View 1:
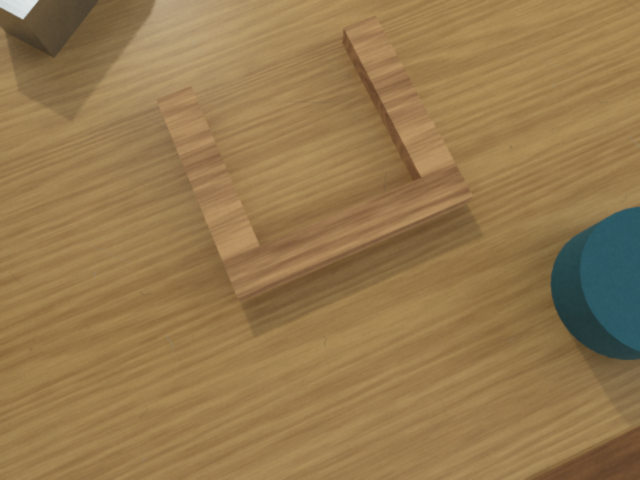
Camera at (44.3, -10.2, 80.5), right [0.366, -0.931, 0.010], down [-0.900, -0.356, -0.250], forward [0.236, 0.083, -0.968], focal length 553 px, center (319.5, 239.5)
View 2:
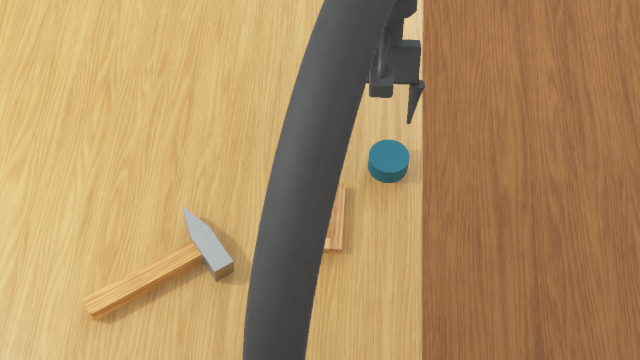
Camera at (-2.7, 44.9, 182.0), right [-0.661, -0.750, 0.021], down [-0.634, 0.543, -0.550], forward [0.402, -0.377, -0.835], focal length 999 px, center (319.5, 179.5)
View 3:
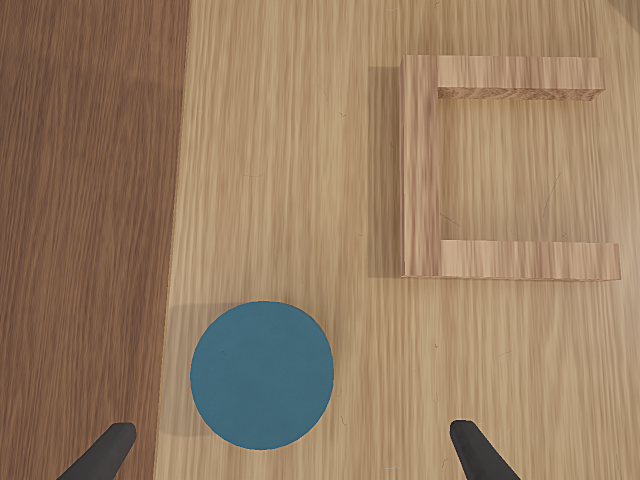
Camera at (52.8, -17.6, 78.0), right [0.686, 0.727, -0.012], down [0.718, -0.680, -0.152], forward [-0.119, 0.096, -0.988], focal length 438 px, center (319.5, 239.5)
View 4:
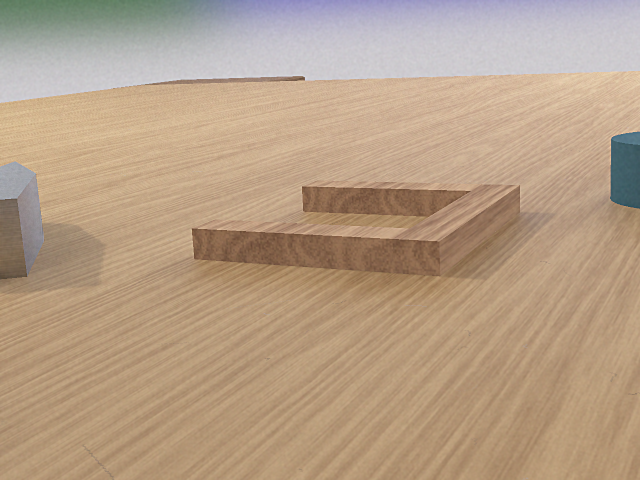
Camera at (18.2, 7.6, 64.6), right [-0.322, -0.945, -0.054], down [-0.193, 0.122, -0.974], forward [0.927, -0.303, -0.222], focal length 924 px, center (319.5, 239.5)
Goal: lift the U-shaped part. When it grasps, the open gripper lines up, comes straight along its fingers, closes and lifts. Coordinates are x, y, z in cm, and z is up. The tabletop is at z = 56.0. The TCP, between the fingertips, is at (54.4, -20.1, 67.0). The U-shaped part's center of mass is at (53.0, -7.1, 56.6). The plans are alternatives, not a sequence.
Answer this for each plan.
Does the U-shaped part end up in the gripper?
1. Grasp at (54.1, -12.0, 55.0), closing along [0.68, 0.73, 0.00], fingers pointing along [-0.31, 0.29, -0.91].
No
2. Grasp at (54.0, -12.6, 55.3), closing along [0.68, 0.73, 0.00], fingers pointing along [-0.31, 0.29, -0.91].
No
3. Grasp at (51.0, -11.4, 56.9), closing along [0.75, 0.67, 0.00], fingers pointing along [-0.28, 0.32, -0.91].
Yes
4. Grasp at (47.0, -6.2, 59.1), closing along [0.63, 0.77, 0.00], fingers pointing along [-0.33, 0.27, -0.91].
No
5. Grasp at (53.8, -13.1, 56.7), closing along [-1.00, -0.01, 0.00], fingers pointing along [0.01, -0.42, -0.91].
No
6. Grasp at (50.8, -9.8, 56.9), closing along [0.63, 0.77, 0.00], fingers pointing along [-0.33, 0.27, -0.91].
Yes
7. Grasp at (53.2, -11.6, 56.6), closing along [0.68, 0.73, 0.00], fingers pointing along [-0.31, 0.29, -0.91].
Yes
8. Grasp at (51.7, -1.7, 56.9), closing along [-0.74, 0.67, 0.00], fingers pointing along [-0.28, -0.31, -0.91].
Yes
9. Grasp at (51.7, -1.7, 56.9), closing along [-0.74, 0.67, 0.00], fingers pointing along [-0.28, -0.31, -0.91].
Yes
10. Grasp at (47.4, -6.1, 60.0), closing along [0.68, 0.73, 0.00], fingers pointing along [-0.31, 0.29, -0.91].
No
